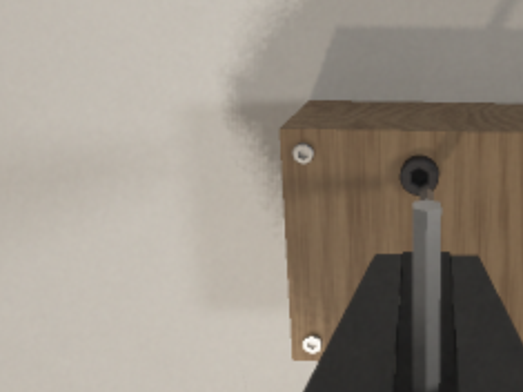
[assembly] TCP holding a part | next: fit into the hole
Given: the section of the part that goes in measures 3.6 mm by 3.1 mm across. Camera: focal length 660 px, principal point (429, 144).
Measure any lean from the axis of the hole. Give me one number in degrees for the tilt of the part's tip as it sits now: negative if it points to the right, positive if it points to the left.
+2°

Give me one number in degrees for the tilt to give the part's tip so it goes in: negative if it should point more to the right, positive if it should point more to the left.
-2°

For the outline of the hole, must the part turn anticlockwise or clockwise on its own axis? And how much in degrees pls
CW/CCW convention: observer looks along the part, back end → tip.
Unclear from this view: somewhere between 24° clockwise and 10° anticlockwise. A closer look or another angle would help.

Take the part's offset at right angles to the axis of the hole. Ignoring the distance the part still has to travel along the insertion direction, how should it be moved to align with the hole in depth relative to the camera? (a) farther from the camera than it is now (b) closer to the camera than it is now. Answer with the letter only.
b

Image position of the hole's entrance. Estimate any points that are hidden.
(419, 178)

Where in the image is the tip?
(426, 195)

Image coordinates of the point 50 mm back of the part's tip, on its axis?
(426, 318)

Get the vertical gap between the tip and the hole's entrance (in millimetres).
6.9 mm

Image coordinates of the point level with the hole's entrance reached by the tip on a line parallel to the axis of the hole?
(428, 185)

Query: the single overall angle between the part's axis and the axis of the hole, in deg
2°
